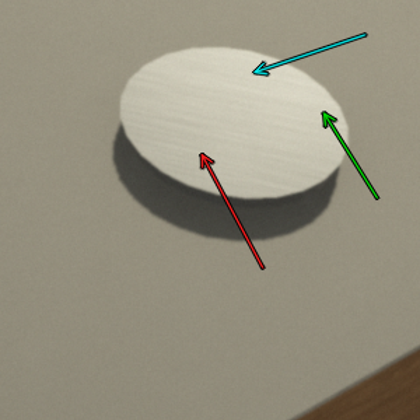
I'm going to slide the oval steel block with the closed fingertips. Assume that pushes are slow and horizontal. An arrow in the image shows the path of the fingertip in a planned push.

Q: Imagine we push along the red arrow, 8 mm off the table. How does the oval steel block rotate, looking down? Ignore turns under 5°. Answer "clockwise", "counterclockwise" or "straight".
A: clockwise
